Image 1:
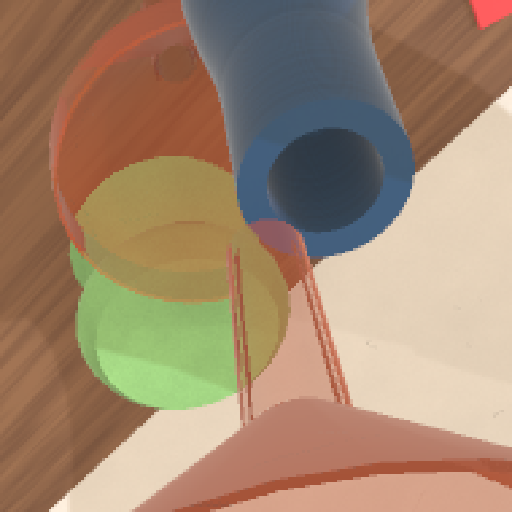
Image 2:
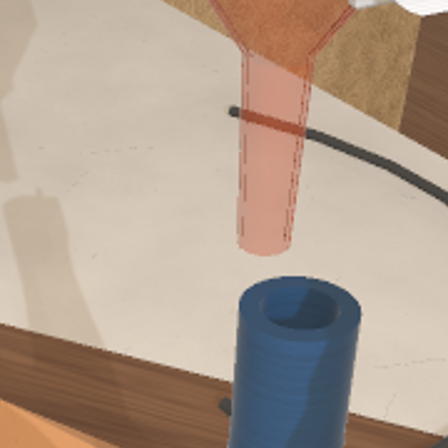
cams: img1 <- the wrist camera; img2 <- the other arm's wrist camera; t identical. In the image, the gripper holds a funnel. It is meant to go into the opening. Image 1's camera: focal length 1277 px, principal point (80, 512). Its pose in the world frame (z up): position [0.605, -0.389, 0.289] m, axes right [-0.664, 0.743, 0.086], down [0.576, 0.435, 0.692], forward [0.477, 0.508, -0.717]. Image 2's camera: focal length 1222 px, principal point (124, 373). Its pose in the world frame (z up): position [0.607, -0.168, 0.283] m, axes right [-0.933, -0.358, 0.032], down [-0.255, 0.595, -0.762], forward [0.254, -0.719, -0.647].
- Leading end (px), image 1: (265, 253)
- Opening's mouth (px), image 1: (325, 181)
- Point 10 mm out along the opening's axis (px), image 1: (339, 232)
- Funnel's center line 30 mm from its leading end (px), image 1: (302, 446)
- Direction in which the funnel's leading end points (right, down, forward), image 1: [0.00, -0.69, 0.72]
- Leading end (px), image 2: (263, 242)
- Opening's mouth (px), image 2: (299, 307)
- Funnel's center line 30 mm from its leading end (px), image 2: (279, 50)
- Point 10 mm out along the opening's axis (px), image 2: (305, 250)
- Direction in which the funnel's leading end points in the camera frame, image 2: [0.00, 0.81, 0.58]
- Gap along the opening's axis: 8.3 mm
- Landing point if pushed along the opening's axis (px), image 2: (259, 289)
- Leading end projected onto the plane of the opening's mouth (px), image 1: (257, 210)

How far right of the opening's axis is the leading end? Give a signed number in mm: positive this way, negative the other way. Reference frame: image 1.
-7.5

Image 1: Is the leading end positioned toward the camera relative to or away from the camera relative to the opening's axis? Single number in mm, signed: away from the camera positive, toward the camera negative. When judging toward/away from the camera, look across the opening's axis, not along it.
1.2

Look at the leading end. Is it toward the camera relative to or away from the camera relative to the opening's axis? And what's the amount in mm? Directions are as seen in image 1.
Away, 1.2 mm
